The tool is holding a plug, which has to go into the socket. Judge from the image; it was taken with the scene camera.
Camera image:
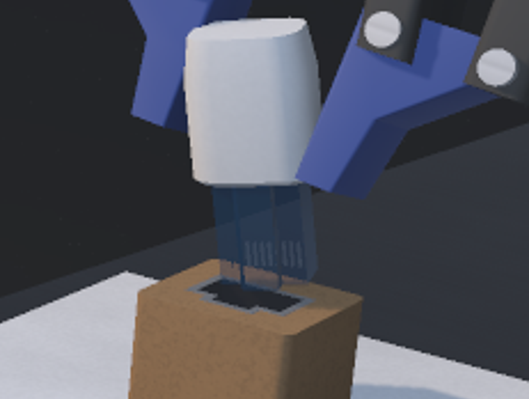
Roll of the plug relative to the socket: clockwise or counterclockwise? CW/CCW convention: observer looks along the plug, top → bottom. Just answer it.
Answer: counterclockwise
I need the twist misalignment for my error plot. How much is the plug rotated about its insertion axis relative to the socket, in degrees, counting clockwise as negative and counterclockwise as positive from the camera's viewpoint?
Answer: 15°
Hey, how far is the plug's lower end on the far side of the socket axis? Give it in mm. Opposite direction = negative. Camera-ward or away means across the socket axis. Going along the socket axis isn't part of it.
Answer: 3
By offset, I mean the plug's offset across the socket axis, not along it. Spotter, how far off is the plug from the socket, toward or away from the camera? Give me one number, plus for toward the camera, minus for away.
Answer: -3 mm
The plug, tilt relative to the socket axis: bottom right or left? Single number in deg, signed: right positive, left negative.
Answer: 11
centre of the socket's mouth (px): [250, 295]
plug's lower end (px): [269, 277]
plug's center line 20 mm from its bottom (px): [256, 137]
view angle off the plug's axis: 71°
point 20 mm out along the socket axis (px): [265, 153]
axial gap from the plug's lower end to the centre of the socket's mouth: 2 mm
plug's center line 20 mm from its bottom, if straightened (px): [285, 136]
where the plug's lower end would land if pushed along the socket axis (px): [268, 291]
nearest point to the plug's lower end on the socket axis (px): [251, 281]
